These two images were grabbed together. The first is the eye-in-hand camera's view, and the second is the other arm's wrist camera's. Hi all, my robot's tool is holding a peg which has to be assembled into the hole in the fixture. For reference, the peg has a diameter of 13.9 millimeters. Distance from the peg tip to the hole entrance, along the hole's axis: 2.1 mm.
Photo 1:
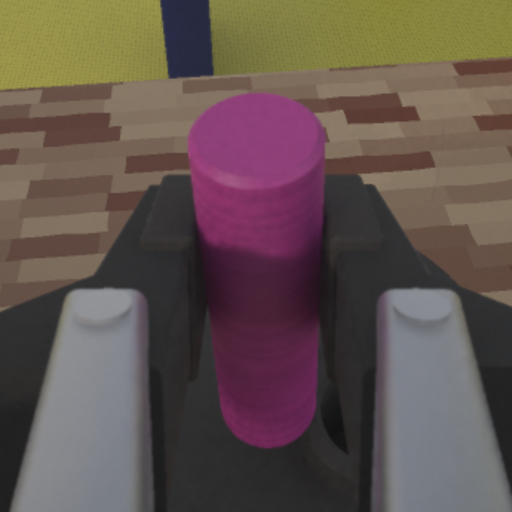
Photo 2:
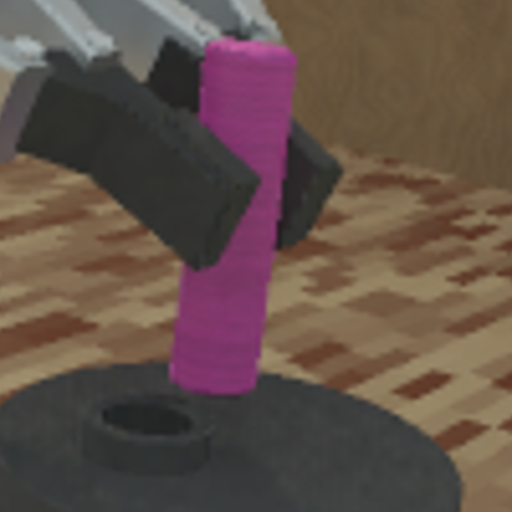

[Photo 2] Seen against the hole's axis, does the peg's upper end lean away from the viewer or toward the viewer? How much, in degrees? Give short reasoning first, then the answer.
If it were straight, the peg would be seen about 70° from end-on
It's seen about 71° from end-on
Its upper end leans 71 - 70 = 1° away from the viewer, so its lower end points toward the viewer
Final answer: 1° away
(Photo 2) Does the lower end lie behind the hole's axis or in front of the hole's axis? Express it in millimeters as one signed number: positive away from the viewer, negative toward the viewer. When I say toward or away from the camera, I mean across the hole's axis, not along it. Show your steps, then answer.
Photo 2: lower end at [212, 383], hole at [147, 414]
Photo 1: lower end at [268, 401], hole at [368, 408]
Let g be the gap along the axis, d the offset away from photo 2's camera, and s the offset to the right in photo 2
s ≈ 9.3 mm
In photo 2 it looks 6.1 mm out along the axis: 0.93 g + 0.37 d - 0.01 s = 6.1
In photo 1 it looks -2.5 mm out along the axis: 0.47 g - 0.72 d + 0.51 s = -2.5
Solving: g = 2.1 mm, d = 11.4 mm
Final answer: 11.4
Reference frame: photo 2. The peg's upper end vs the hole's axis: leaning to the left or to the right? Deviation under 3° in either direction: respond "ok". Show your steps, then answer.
Lower end at [212, 383]
50 mm back along its center line: [249, 69]
If it were straight, that would be at [248, 70]
The difference has a component of 0.8 px to the right
At about 6.65 px/mm, that's 0.8 / 6.65 = 0.1 mm
Its upper end leans asin(0.1 / 50) = 0° that way
Final answer: ok
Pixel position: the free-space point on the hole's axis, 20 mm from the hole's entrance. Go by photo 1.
[381, 331]
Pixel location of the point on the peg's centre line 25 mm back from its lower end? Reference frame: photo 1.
[263, 300]
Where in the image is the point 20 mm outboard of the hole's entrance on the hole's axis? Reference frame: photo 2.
[161, 290]
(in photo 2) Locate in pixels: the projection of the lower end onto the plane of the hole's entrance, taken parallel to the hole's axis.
[210, 395]
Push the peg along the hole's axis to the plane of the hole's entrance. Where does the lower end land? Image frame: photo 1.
[268, 408]
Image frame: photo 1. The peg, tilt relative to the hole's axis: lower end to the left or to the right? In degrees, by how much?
1° right
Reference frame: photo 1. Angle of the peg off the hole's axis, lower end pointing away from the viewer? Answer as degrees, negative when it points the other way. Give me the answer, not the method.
1
